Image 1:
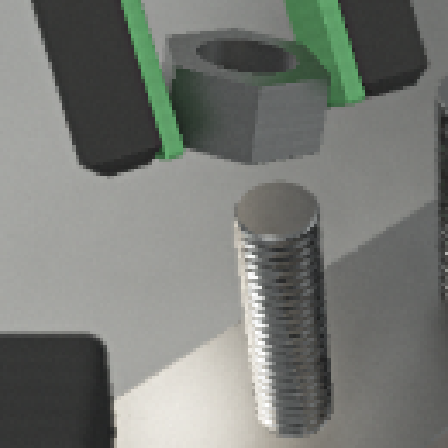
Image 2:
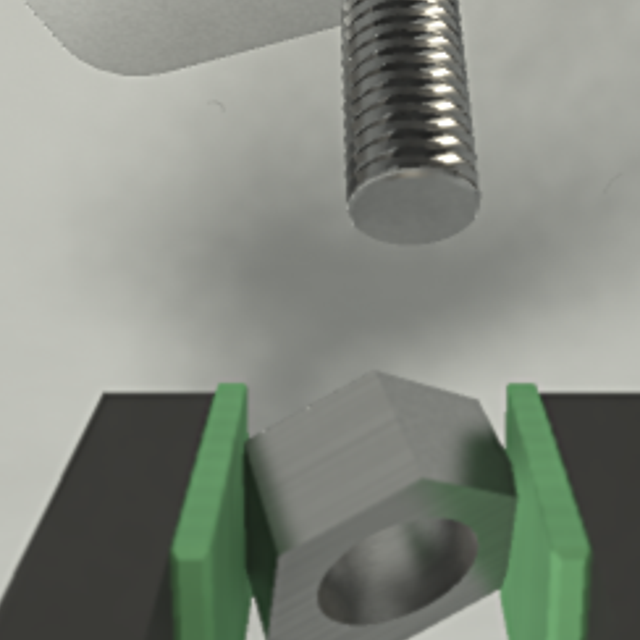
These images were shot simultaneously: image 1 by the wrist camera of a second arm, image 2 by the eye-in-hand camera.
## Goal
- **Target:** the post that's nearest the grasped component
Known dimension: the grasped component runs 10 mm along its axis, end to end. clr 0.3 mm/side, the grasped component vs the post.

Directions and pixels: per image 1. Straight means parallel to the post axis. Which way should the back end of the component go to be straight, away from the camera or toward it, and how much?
Toward the camera, 19 degrees.

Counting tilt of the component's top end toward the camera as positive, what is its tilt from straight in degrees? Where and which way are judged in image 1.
-19°

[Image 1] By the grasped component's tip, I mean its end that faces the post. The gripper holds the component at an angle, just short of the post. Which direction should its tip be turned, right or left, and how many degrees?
Right, 12 degrees

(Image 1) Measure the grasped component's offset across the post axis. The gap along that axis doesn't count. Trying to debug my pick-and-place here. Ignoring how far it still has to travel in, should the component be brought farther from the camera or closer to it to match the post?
Farther

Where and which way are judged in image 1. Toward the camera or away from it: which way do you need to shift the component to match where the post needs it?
Away

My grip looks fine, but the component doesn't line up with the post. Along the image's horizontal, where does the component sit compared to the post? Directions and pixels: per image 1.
To the left of it.
